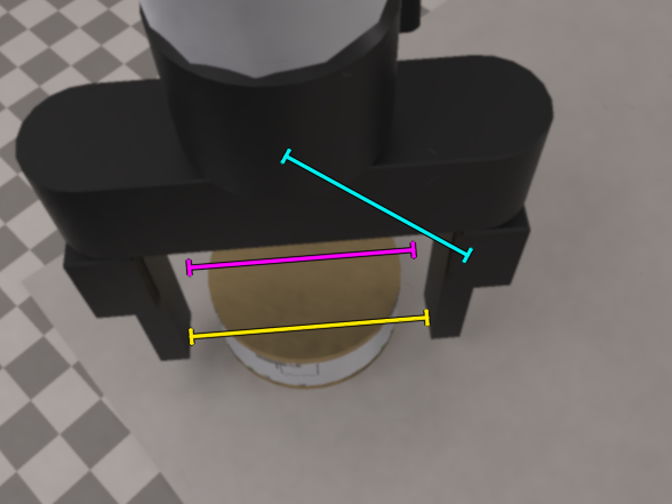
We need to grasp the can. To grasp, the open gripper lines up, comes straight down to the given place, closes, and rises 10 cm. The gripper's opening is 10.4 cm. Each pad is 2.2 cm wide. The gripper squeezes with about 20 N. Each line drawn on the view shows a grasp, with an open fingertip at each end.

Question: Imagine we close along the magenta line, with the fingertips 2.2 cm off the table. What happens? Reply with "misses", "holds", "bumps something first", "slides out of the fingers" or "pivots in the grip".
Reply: holds
